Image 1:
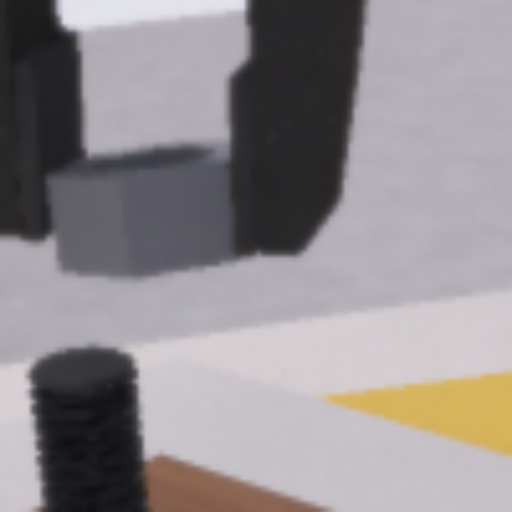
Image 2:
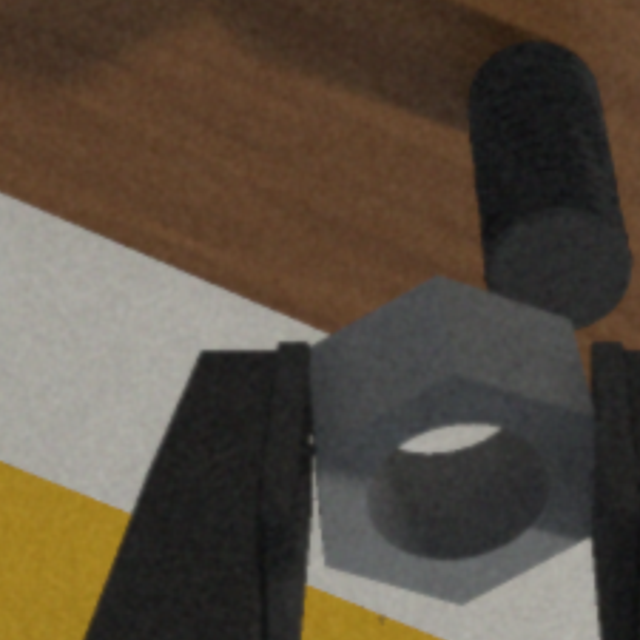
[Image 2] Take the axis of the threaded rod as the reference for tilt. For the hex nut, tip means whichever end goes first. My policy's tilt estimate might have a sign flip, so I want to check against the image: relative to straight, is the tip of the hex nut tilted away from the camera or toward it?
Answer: The tip is tilted toward the camera.
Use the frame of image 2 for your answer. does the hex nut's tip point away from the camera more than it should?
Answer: no
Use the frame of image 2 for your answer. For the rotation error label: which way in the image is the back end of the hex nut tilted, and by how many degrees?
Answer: Right, 4°
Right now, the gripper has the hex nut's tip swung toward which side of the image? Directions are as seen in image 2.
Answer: Left
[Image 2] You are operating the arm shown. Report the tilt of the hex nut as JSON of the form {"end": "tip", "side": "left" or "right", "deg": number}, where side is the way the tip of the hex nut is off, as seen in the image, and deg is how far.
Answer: {"end": "tip", "side": "left", "deg": 4}
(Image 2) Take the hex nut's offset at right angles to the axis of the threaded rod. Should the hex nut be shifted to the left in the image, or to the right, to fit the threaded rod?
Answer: It should be shifted to the right.
